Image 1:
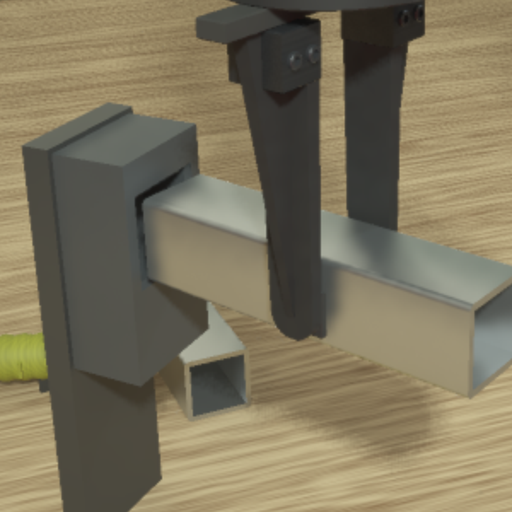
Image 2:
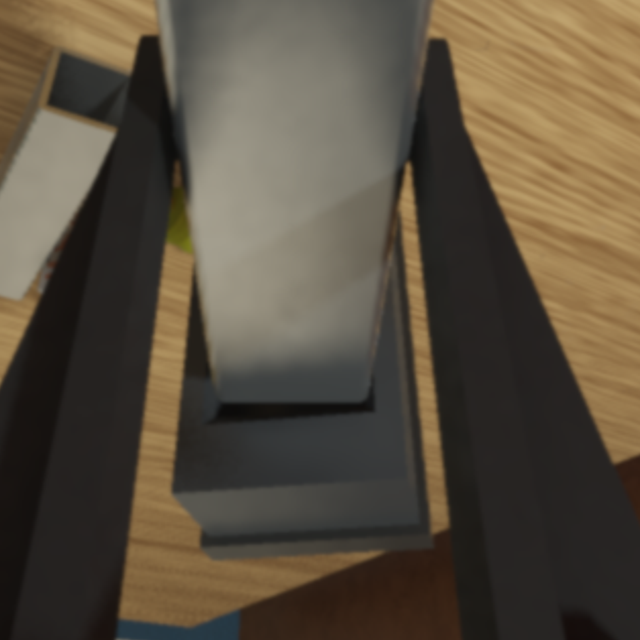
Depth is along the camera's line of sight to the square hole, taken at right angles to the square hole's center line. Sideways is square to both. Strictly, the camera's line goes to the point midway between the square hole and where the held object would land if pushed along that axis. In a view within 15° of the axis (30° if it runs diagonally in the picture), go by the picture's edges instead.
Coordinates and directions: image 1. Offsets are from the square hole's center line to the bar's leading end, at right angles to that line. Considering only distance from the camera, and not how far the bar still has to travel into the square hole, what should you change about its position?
Move it farther from the camera
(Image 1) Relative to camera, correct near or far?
Far
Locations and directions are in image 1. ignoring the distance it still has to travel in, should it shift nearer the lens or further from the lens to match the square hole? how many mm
further from the lens, 2.2 mm
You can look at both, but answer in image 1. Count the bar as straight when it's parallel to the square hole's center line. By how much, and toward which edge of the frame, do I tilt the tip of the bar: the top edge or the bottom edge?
5° toward the bottom edge
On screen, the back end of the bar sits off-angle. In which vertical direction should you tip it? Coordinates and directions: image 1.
Up
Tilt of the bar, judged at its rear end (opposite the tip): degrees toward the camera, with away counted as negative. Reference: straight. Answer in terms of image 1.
10°
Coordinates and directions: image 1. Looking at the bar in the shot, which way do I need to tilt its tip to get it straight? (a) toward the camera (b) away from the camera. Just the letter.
a
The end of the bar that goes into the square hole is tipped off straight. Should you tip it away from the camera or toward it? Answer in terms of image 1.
toward
